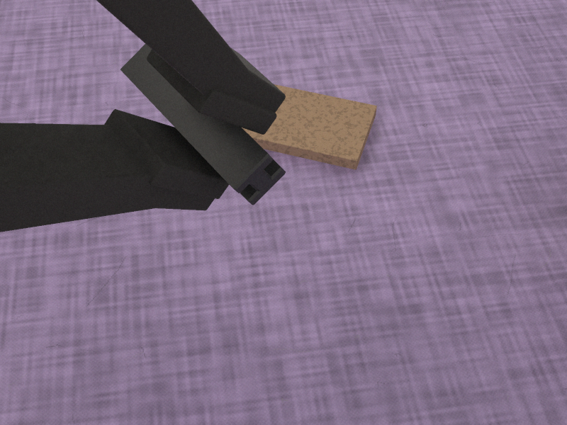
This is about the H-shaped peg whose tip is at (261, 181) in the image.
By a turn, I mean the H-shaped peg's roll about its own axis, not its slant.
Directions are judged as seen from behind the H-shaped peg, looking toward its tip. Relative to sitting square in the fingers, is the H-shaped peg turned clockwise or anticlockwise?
anticlockwise
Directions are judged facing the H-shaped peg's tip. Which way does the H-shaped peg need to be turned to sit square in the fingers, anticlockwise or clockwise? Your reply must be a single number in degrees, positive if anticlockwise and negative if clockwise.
17
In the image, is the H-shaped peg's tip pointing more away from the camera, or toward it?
toward
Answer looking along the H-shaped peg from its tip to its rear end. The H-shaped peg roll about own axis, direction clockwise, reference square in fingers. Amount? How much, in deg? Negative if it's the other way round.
17
